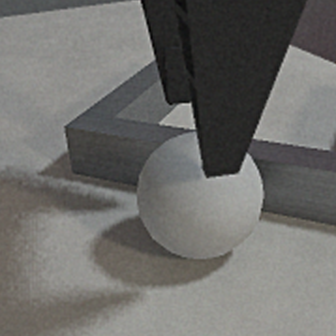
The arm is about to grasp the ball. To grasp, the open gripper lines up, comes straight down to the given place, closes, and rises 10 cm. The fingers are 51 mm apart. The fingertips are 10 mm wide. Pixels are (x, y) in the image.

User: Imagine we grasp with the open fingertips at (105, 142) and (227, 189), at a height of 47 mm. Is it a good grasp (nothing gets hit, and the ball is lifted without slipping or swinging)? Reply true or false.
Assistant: false
